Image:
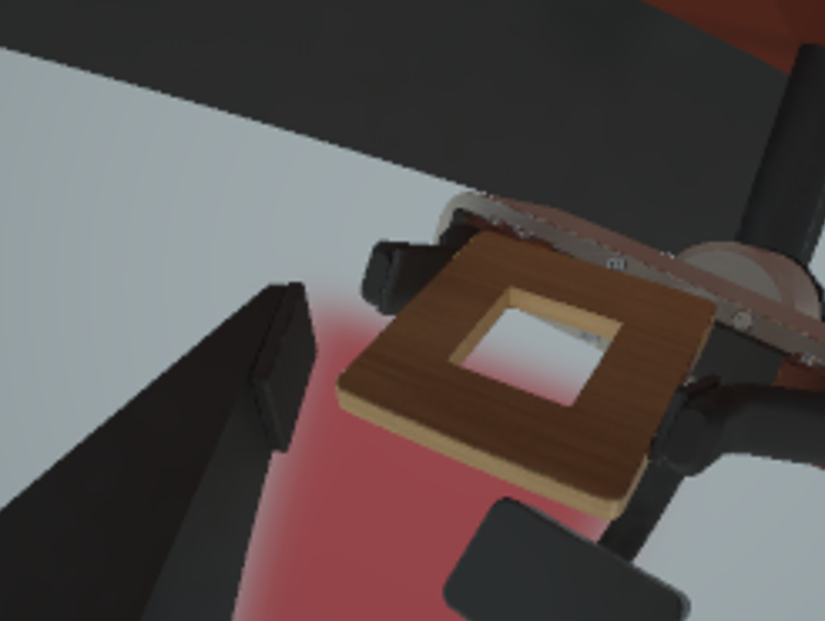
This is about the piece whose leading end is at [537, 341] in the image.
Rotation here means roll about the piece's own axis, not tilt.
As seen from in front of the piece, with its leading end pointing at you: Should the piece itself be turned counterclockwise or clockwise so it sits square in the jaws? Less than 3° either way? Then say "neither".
Clockwise
